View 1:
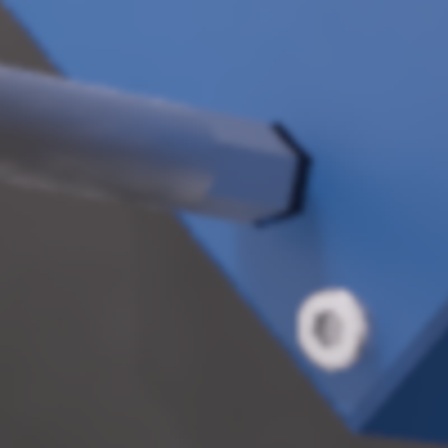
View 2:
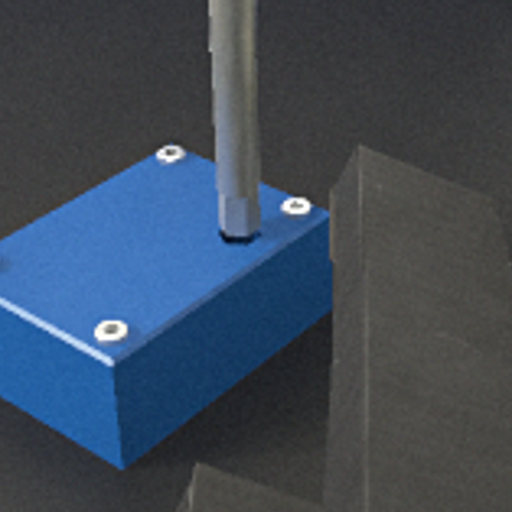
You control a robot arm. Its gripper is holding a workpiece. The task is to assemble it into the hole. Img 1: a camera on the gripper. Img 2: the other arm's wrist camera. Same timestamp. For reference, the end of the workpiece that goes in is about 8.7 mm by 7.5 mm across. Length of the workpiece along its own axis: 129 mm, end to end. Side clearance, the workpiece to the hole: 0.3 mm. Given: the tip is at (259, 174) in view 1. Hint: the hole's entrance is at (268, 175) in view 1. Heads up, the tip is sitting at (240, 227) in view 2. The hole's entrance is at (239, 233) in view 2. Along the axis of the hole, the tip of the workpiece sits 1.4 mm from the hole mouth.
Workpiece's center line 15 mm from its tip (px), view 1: (130, 148)
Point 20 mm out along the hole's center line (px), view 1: (96, 141)
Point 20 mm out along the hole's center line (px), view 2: (236, 151)
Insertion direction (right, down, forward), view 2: [-0.01, 0.84, 0.54]
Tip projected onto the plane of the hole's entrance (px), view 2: (240, 233)
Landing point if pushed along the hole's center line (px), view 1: (270, 176)

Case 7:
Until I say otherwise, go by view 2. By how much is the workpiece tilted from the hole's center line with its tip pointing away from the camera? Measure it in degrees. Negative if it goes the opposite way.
0
